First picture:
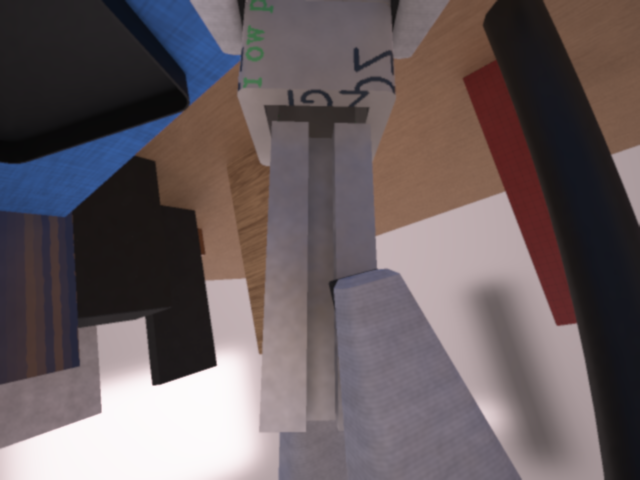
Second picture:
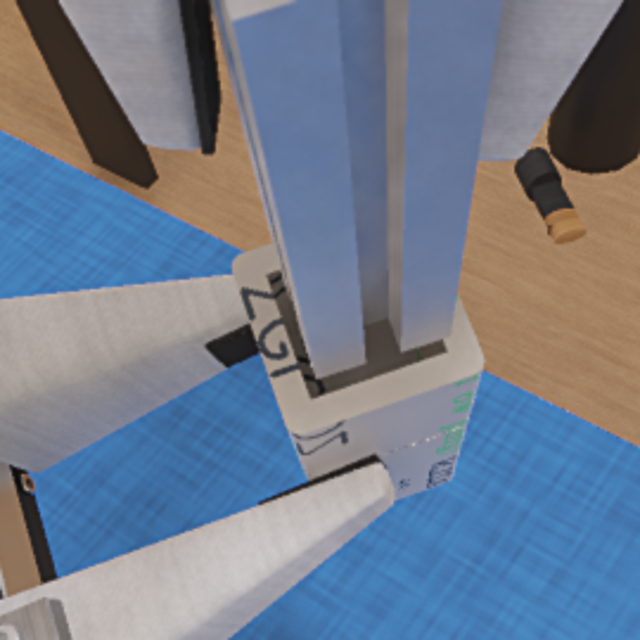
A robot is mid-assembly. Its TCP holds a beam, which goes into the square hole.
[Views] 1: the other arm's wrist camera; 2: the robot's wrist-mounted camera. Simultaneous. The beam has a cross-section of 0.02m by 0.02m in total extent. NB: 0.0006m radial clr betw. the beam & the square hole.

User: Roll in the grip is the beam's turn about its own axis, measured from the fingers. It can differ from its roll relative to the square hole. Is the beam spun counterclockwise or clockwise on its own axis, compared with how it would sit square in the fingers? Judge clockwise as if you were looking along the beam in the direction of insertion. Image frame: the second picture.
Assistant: counterclockwise
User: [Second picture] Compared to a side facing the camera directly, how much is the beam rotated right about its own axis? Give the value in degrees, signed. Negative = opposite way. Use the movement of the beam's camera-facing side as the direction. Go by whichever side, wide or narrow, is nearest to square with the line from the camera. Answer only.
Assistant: 14
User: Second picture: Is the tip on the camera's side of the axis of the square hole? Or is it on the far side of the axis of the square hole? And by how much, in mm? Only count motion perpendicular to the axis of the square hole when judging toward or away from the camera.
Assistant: far side, 1.1 mm
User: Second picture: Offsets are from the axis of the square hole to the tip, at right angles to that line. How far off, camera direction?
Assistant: 1.1 mm too far from the camera.
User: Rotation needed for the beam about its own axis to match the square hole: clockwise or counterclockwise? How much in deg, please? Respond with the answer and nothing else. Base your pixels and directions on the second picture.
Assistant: counterclockwise, 2°
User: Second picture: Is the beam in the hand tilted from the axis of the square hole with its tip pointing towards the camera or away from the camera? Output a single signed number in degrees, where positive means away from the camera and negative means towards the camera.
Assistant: -1
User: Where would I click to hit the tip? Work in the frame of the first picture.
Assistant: [319, 148]
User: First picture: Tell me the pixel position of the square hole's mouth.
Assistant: [316, 136]
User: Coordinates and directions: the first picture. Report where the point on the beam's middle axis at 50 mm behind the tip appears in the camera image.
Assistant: [319, 379]
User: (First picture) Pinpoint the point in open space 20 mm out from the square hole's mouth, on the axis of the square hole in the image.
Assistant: [315, 218]
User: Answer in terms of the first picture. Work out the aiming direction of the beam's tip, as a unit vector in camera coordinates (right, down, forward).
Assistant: [0.00, -0.97, 0.24]
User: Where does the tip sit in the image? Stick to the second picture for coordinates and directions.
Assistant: [362, 296]
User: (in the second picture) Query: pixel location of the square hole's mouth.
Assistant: [355, 312]
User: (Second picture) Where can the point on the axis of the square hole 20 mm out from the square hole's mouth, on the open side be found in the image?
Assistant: [347, 228]
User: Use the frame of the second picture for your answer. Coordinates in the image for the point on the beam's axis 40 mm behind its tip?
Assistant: [344, 59]
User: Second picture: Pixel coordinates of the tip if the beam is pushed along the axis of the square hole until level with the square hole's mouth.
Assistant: [362, 305]
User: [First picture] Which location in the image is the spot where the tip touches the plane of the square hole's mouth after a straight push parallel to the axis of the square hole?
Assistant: [319, 139]
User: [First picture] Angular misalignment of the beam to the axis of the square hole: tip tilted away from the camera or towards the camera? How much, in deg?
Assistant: 0°
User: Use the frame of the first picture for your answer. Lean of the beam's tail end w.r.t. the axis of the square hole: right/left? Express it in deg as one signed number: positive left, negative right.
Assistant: -1
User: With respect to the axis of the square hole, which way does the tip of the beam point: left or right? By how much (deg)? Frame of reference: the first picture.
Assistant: left, 1°
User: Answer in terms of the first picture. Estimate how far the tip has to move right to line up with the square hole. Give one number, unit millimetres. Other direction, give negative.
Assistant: -0.7
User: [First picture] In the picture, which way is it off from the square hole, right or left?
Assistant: right
